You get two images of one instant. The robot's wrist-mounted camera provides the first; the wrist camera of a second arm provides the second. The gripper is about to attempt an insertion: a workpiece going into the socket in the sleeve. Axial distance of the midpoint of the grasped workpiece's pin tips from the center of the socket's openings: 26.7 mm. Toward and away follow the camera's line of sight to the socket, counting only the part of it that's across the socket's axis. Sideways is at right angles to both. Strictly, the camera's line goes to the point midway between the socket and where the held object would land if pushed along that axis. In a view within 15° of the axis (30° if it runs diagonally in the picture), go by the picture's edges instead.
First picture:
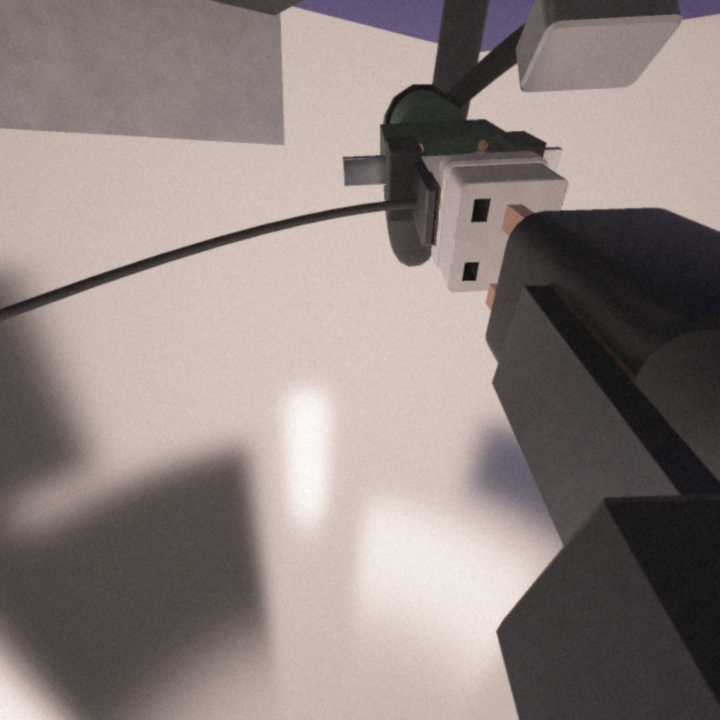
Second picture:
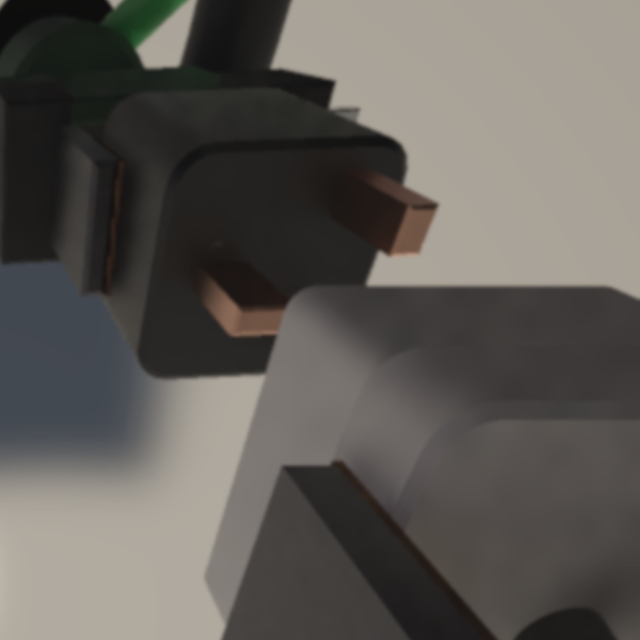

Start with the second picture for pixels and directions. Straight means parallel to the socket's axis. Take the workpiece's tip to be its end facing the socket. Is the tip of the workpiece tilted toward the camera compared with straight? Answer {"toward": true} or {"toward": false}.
{"toward": false}

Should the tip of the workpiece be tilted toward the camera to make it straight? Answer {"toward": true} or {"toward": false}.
{"toward": true}

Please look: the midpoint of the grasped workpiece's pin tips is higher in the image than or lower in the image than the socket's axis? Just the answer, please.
Higher

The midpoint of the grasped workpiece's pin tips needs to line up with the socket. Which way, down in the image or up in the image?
Down

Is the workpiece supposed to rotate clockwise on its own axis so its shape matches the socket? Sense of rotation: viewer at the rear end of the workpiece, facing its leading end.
No

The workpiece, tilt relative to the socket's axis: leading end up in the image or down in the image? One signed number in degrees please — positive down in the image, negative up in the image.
1

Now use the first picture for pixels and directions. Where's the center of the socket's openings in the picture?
(502, 241)

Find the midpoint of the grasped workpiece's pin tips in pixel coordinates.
(535, 255)

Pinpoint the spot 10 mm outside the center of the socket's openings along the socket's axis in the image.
(511, 254)

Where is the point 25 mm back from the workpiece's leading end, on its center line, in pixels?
(581, 298)

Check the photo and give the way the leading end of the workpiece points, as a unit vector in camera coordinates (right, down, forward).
[-0.05, -0.61, 0.79]

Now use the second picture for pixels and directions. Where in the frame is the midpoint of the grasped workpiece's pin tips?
(316, 319)

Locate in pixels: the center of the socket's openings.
(381, 458)

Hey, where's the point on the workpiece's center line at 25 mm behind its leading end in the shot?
(251, 260)

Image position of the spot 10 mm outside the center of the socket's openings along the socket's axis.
(345, 420)

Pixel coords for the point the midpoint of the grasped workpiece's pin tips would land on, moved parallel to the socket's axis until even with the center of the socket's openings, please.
(411, 400)

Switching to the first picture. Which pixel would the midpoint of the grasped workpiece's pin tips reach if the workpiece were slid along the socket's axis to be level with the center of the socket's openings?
(506, 220)
